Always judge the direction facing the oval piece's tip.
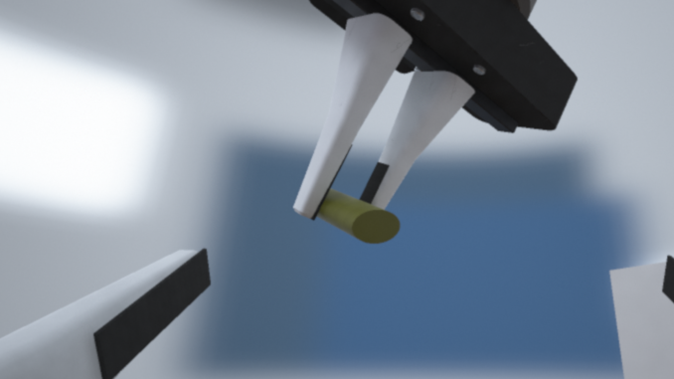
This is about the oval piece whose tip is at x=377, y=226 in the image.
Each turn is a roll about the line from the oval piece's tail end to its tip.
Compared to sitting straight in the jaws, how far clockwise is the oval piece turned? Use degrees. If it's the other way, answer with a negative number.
-19
